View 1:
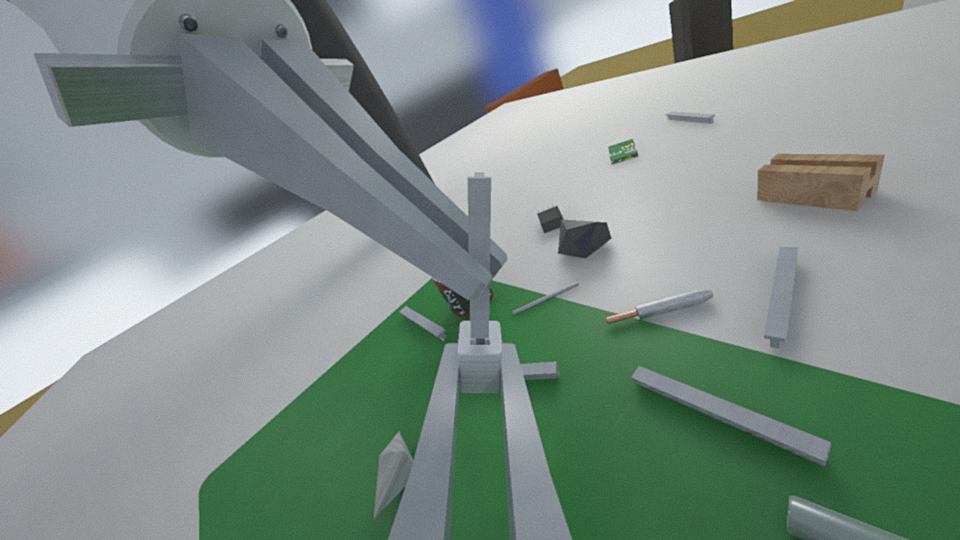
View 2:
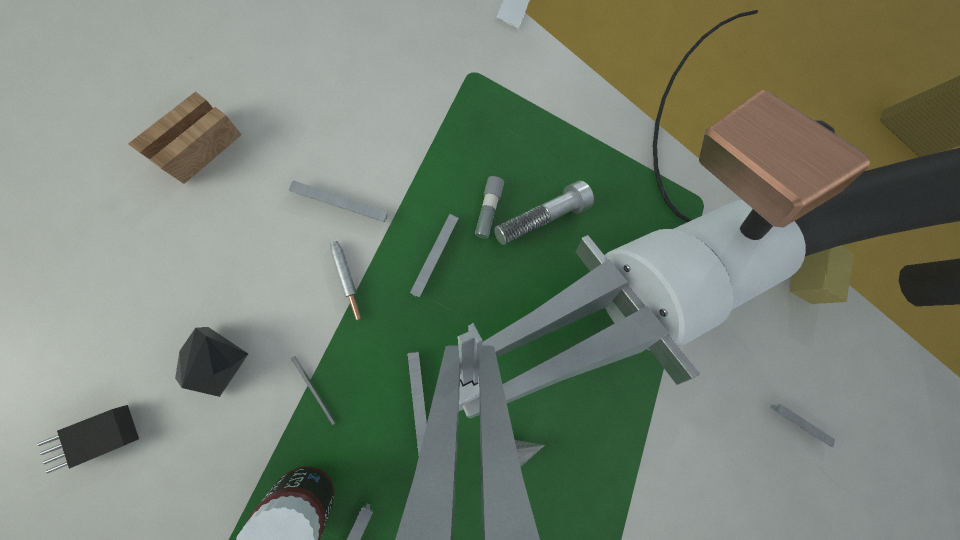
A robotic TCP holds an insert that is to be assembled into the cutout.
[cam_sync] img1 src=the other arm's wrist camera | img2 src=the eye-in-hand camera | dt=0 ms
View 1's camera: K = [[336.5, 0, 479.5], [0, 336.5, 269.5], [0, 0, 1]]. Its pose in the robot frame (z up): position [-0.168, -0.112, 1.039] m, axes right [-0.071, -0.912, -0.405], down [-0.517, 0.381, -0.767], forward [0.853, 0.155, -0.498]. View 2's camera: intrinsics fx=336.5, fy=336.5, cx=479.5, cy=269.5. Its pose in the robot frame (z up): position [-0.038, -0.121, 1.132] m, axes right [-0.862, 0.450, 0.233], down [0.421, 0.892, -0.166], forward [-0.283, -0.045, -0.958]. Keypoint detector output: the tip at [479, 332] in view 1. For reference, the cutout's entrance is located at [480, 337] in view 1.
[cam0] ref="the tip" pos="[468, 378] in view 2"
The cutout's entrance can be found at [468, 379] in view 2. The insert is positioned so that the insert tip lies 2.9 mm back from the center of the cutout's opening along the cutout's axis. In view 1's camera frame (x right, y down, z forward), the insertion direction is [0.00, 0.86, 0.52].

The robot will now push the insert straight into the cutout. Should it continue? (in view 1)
Yes. It's lined up and straight, so push it straight in.
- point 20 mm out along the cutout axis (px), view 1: [480, 300]
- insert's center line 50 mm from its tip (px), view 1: [479, 224]
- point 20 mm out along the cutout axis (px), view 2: [468, 370]
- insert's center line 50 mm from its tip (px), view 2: [468, 350]
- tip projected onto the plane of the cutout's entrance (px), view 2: [468, 379]
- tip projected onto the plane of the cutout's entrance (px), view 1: [479, 338]

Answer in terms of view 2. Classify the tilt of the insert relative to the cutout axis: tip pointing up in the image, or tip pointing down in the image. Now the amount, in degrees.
0 degrees
